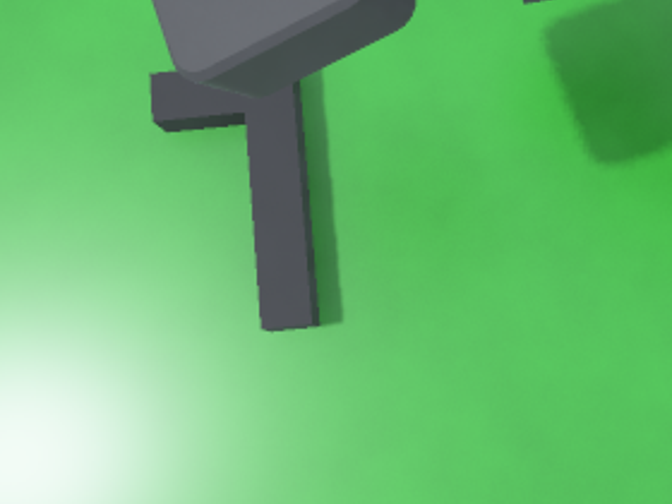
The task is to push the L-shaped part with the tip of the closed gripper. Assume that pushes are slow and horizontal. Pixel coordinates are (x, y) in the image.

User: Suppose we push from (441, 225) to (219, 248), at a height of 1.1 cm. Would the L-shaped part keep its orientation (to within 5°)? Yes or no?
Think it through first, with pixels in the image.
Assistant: In the image, it goes mostly left.
The center of mass is at (260, 170).
The push's line passes below the center of mass.
Pushing left, below the center of mass, turns it clockwise.
Answer: No
